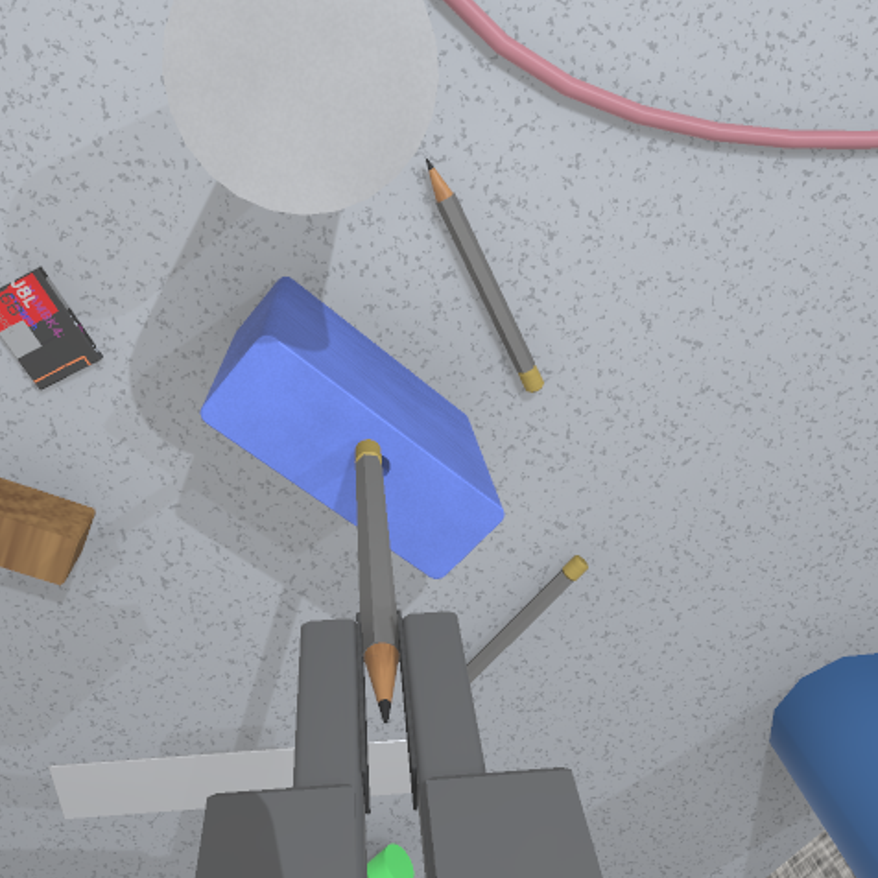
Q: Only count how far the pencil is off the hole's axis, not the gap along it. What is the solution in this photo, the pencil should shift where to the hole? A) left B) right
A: B
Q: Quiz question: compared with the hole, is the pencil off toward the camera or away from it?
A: Toward it
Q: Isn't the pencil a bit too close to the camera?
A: Yes
